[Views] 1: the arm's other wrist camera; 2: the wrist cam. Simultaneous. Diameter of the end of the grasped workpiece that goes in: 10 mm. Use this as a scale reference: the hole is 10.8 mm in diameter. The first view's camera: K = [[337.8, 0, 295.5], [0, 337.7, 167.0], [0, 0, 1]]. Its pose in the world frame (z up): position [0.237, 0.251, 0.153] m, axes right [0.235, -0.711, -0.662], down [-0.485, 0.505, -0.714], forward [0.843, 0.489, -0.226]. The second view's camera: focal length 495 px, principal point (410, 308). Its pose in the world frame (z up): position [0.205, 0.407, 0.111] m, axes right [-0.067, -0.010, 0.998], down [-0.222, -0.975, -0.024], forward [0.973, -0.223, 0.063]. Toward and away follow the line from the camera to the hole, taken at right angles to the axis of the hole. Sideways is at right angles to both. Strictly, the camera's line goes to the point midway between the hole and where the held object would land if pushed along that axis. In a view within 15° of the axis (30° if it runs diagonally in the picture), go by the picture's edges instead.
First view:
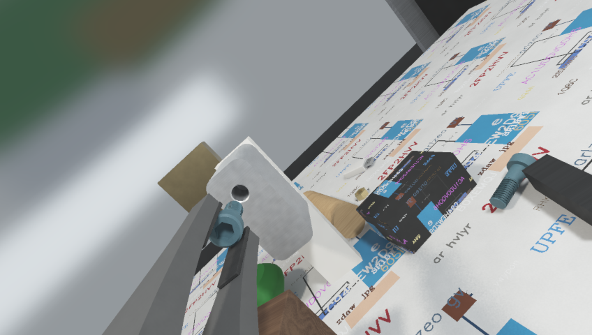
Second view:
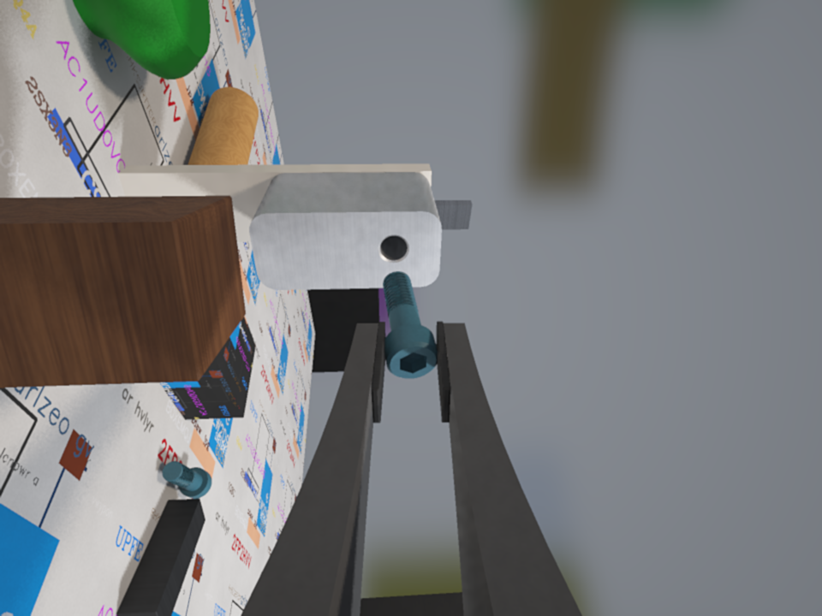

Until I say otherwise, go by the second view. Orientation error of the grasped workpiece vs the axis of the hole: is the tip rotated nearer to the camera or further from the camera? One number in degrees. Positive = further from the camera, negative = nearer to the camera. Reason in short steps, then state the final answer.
Tip at (396, 281)
30 mm back along its center line: (408, 342)
If it were straight, that would be at (400, 333)
The difference has a component of 9.9 px further from the camera
At about 2.65 px/mm, that's 9.9 / 2.65 = 3.7 mm
Its tail end leans asin(3.7 / 30) = 7° that way, so its tip points nearer to the camera
Final answer: -7
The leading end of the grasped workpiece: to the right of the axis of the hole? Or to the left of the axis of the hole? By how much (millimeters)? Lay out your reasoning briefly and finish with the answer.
Tip at (396, 281), hole at (393, 249)
Gap along the axis ≈ 25.0 mm
Pushed straight in, it lands at (393, 249)
Its miss has a component of 0.2 px to the right
Scale that way ≈ 2.57 px/mm
Offset = 0.2 / 2.57 = 0.1 mm
Final answer: right, 0.1 mm
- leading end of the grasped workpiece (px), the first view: (234, 209)
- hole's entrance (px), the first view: (240, 193)
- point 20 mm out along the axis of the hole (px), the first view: (235, 205)
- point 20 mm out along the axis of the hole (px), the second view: (395, 274)
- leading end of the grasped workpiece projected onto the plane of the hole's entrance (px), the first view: (239, 193)
